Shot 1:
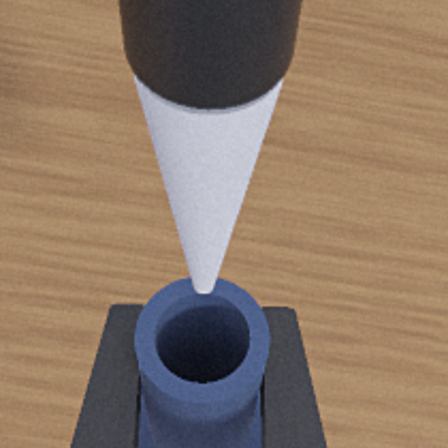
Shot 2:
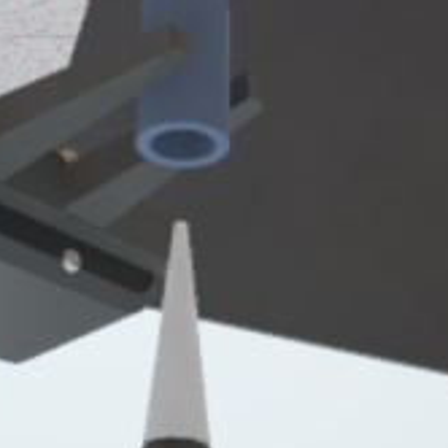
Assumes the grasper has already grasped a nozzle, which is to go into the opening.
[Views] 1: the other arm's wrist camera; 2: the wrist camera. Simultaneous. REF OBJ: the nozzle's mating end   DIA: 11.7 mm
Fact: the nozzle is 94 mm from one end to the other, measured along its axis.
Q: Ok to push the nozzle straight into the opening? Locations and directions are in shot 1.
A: Yes. It's lined up and straight, so push it straight in.
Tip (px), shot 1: (203, 285)
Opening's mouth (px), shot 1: (202, 337)
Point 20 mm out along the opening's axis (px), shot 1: (203, 273)
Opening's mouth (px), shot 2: (182, 145)
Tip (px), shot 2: (180, 224)
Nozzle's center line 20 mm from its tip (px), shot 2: (178, 325)
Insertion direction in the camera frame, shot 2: [0.06, -0.86, 0.50]
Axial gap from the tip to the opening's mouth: 17 mm
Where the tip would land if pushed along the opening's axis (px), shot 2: (182, 145)
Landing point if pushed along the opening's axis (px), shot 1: (202, 337)
